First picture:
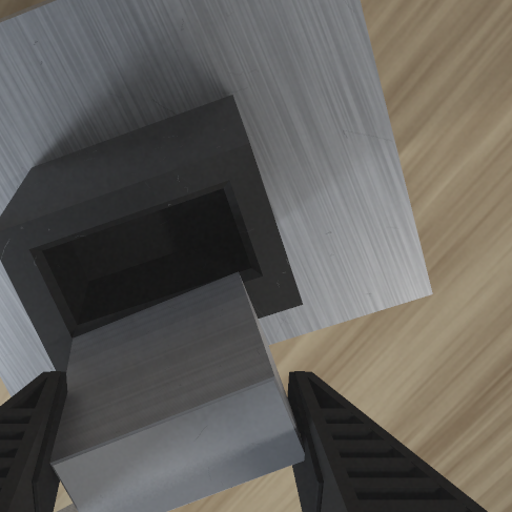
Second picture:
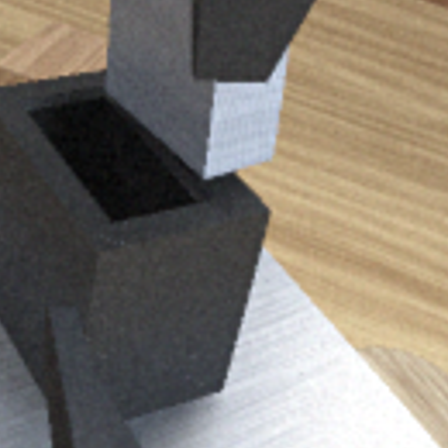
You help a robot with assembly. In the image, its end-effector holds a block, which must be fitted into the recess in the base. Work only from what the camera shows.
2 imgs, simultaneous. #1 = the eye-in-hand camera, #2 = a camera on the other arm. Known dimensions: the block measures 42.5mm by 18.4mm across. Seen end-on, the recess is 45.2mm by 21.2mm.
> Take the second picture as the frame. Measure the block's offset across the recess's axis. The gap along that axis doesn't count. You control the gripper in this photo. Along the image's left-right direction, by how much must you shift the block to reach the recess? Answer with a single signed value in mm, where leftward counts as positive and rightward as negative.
+16.2 mm
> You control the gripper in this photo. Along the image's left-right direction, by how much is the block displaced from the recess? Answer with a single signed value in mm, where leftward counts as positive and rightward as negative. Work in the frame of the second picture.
-16.2 mm
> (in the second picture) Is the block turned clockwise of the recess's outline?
No.
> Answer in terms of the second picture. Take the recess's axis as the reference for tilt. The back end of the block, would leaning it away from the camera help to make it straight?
No
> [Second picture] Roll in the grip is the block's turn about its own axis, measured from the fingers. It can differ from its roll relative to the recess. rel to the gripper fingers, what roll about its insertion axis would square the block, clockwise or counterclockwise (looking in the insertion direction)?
clockwise
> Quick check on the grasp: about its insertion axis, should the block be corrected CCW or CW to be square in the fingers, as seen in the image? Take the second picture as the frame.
CW
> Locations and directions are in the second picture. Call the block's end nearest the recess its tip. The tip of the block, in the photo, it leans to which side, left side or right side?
right
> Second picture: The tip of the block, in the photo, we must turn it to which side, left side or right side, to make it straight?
left
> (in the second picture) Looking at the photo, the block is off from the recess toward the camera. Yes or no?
No
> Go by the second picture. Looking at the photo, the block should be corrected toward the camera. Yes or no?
Yes
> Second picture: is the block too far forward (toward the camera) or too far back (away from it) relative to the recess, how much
too far back, 9.5 mm
